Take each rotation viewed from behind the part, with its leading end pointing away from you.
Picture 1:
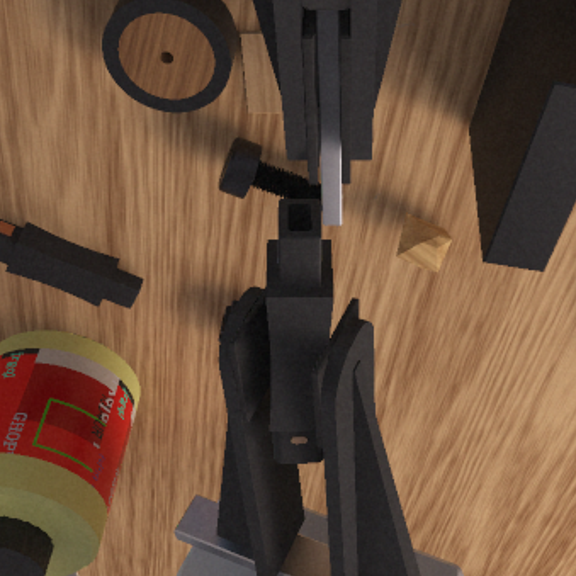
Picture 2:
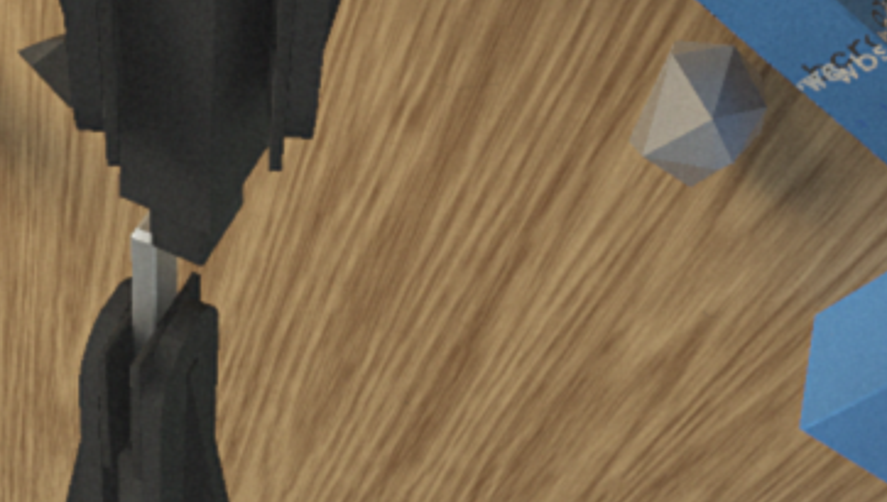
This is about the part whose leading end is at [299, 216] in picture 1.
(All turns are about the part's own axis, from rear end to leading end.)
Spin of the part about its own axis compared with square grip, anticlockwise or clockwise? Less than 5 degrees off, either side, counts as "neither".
Clockwise
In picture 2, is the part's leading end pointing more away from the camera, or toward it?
Away
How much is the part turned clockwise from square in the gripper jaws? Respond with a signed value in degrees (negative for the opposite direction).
26
